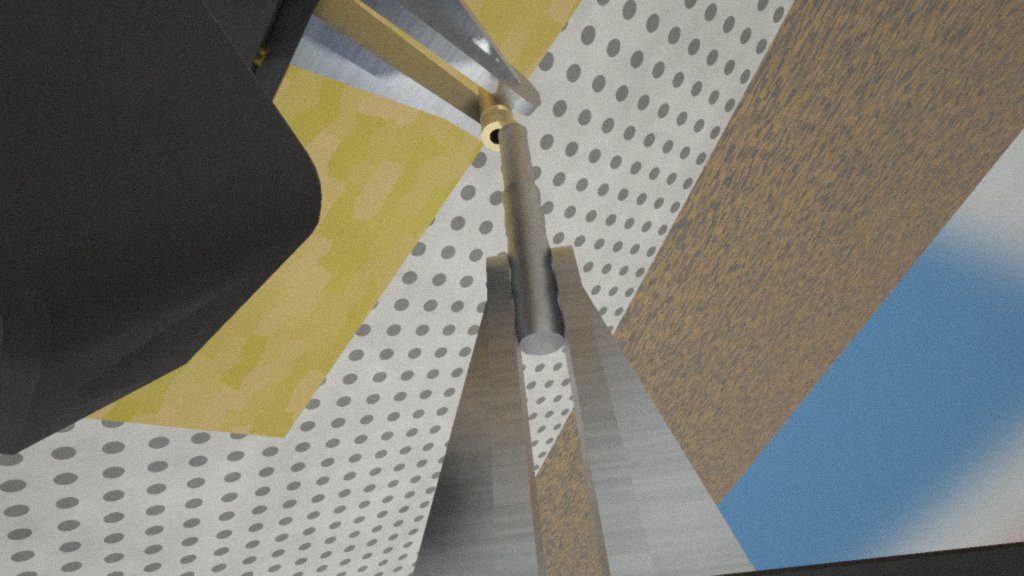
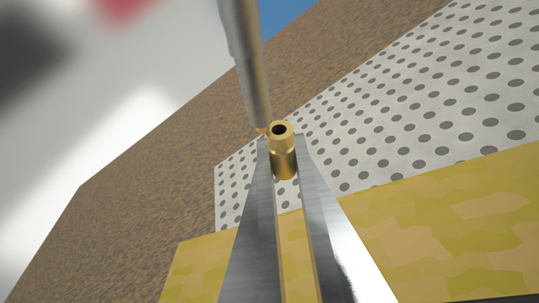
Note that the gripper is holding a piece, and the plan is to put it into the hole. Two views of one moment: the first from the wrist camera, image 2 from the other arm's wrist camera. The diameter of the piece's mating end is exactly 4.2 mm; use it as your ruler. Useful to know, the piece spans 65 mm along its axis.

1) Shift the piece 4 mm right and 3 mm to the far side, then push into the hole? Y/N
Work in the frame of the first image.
No. That move goes the wrong way. Move the piece 4 mm left and 3 mm to the far side. Then push it straight in.
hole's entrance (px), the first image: (498, 136)
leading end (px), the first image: (510, 123)
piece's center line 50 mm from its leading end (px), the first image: (532, 275)
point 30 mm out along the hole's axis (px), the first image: (507, 217)
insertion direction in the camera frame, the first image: [-0.08, -0.79, 0.60]
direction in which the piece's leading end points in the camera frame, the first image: [-0.08, -0.79, 0.60]
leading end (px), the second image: (263, 131)
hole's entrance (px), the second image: (279, 129)
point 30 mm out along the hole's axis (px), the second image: (266, 35)
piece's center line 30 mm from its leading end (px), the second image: (244, 37)
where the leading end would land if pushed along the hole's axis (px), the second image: (263, 131)
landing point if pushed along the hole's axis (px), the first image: (510, 123)
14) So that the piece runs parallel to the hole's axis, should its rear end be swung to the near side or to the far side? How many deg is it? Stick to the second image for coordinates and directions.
0°
